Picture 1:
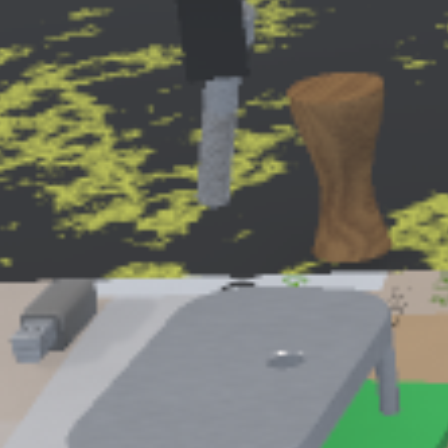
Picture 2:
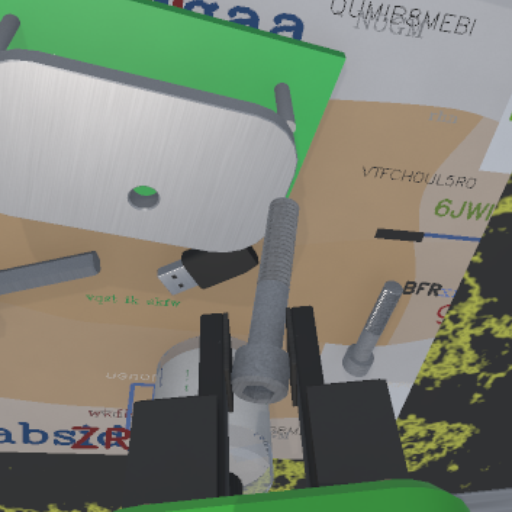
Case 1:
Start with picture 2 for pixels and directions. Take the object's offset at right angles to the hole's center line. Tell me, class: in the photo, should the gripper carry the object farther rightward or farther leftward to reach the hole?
It should carry it farther leftward.
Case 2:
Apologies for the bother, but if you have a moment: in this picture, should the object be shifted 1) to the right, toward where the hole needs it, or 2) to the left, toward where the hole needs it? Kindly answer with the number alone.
2
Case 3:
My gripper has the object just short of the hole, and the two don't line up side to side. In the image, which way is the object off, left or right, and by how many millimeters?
Right, 39 mm
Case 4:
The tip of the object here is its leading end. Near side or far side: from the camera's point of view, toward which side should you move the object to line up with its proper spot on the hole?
Far side
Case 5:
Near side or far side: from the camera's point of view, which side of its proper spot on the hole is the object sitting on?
Near side
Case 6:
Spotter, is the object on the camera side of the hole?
Yes
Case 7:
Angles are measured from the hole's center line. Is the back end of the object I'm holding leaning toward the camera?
No.
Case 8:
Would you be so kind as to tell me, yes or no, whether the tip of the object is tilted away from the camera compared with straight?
No
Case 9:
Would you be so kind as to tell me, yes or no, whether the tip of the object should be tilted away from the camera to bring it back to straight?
Yes
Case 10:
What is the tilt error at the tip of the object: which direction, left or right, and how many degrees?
Right, 9.8°
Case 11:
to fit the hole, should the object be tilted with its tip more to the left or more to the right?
left
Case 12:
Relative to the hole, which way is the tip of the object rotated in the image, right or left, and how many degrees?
Right, 9.8 degrees
